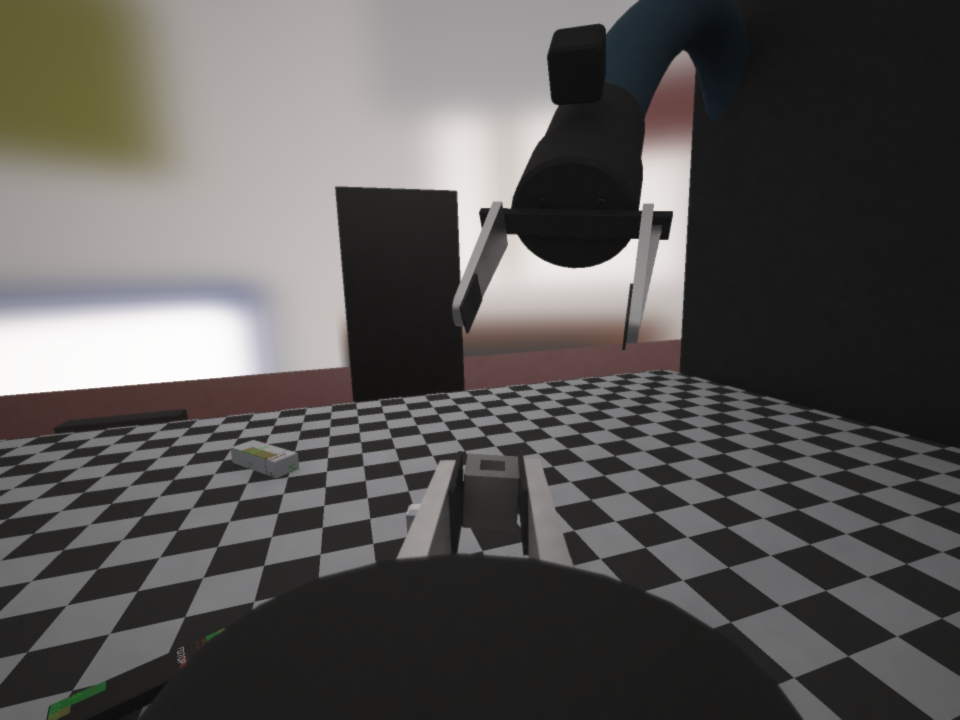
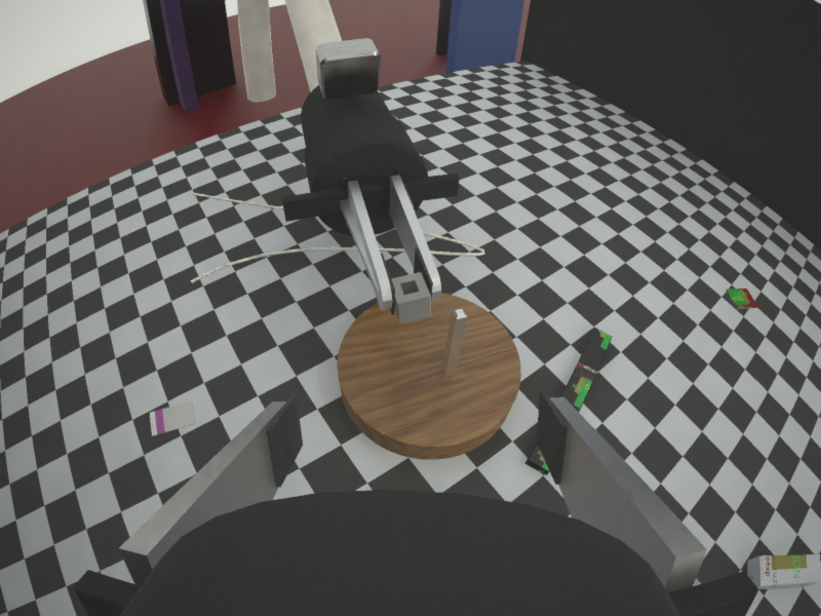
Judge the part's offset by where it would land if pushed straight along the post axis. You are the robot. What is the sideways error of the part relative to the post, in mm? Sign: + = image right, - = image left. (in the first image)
+23.1 mm
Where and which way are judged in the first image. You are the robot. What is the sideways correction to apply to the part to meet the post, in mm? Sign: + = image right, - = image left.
-23.1 mm
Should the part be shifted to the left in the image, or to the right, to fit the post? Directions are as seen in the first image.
It should be shifted to the left.
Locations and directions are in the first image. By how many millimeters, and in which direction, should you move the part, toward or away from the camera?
10.6 mm away from the camera
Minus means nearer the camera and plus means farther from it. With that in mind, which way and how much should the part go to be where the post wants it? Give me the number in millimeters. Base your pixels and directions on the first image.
+10.6 mm
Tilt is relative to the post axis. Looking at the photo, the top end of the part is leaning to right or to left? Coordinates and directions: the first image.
right
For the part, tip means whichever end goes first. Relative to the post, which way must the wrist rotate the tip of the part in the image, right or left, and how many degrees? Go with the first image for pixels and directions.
Right, 5 degrees
